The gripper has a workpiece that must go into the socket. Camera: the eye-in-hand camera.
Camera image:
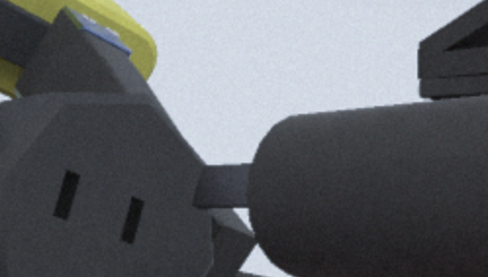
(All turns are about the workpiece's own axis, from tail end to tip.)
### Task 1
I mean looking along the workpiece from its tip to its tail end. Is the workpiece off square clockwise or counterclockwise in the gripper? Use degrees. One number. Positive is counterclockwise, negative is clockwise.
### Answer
19.2
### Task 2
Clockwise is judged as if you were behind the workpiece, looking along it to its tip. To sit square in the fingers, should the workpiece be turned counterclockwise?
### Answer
Yes
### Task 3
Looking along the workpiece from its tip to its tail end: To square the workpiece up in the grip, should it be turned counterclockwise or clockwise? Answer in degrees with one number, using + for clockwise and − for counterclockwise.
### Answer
19.2
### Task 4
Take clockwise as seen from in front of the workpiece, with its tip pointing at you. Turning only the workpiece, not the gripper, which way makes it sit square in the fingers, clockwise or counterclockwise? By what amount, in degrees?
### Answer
19.2° clockwise
